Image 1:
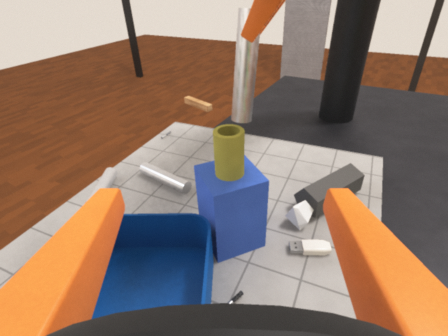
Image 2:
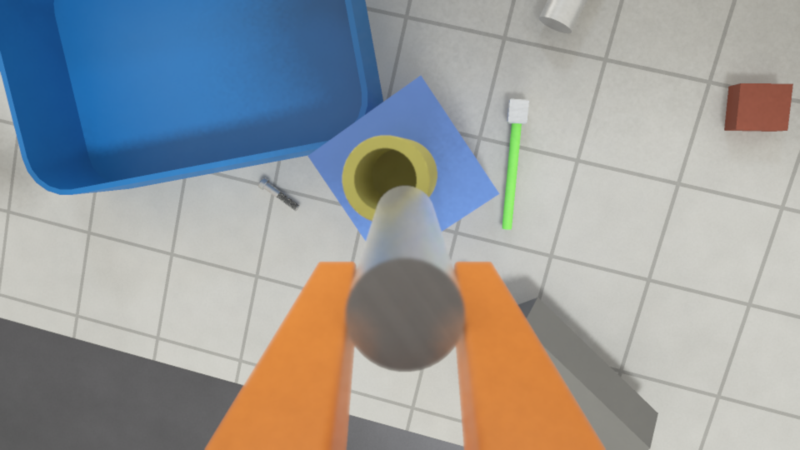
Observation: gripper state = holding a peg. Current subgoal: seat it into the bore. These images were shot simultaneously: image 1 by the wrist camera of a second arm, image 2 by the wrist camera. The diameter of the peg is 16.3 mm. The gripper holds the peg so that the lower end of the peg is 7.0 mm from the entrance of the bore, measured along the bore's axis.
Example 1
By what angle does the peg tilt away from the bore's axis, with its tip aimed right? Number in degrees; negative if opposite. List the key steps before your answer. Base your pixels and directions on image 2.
Tip at (405,215)
50 mm back along its center line: (405,261)
If it were straight, that would be at (374,244)
The difference has a component of 30.2 px right
At about 5.31 px/mm, that's 30.2 / 5.31 = 5.7 mm
Its tail end leans asin(5.7 / 50) = 7° that way, so its tip points left
So: -7

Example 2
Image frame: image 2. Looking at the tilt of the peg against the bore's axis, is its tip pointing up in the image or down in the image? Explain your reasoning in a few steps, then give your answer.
Tip at (405,215)
50 mm back along its center line: (405,261)
If it were straight, that would be at (374,244)
The difference has a component of 16.7 px down in the image
At about 5.28 px/mm, that's 16.7 / 5.28 = 3.2 mm
Its tail end leans asin(3.2 / 50) = 4° that way, so its tip points up in the image
So: Up

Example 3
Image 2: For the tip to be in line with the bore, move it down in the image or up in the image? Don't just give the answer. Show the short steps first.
Tip at (405,215), bore at (385,179)
Gap along the axis ≈ 7.0 mm
Pushed straight in, it lands at (407,212)
Its miss has a component of 32.3 px down in the image
Scale that way ≈ 3.47 px/mm
Offset = 32.3 / 3.47 = 9.3 mm
So: Up
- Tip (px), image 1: (241,119)
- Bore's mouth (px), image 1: (228,130)
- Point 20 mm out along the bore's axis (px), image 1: (227,107)
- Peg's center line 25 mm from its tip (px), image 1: (243,88)
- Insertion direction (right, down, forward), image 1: [0.03, 0.84, 0.55]
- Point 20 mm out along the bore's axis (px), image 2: (373,183)
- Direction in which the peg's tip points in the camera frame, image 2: [0.00, -0.19, 0.98]
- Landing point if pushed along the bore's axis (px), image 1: (241,127)

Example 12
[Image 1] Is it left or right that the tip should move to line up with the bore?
Left

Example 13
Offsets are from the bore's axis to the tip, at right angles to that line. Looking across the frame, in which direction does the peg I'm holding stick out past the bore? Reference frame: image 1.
To the right.
